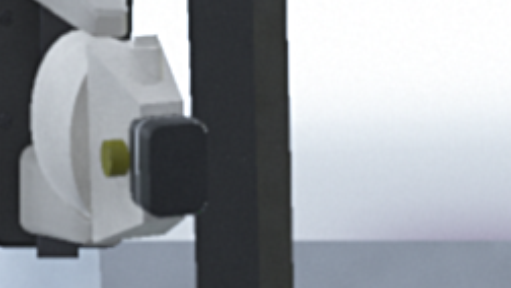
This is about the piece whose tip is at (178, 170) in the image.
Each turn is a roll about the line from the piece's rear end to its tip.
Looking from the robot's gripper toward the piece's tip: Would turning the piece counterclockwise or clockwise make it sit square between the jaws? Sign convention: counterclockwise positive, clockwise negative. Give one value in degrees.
3
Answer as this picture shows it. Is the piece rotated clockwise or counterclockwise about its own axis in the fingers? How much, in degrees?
Counterclockwise, 3°
